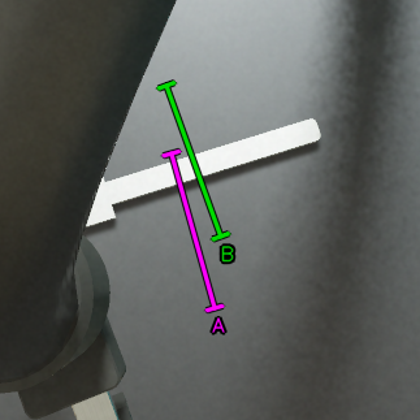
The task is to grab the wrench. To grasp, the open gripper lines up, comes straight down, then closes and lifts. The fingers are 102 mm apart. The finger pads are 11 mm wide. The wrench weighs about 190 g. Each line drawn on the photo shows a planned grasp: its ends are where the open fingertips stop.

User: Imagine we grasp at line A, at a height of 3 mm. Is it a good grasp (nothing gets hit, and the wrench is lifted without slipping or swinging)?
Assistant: Yes
